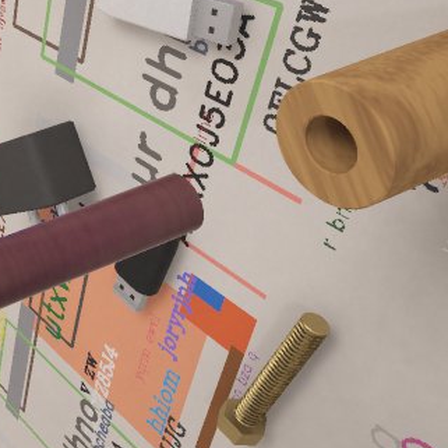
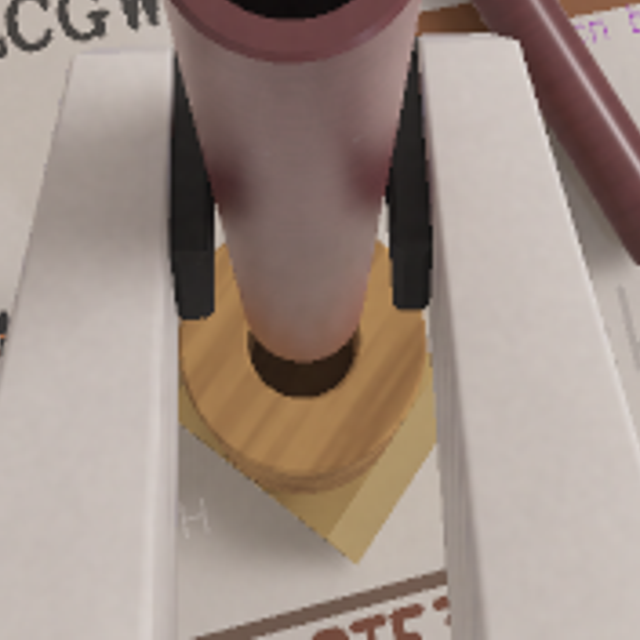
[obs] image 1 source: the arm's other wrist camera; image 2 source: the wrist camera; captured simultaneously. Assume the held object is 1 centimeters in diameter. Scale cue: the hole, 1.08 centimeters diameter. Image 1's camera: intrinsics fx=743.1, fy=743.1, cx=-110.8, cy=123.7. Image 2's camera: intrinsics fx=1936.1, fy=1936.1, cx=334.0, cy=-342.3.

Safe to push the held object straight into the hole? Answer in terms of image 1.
Yes. It's lined up and straight, so push it straight in.
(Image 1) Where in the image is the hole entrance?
(328, 145)
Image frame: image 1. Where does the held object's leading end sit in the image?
(182, 201)
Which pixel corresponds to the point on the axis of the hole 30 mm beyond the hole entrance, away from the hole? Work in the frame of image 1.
(190, 199)
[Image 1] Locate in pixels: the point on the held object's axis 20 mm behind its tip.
(79, 242)
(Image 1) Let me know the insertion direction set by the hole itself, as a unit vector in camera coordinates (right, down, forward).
[0.92, -0.30, 0.25]
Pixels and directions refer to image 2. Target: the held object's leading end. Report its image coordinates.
(303, 297)
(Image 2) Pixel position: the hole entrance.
(302, 339)
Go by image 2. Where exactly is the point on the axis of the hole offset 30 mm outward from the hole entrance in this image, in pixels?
(300, 300)
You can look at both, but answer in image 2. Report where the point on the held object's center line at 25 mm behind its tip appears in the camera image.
(301, 251)
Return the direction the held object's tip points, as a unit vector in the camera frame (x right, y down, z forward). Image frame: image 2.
[-0.01, 0.43, 0.90]
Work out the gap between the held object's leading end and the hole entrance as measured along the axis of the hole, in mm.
31.6
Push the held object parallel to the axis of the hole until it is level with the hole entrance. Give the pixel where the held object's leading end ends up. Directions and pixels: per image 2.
(304, 338)
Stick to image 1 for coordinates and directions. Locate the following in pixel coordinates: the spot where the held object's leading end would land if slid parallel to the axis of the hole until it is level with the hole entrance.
(329, 144)
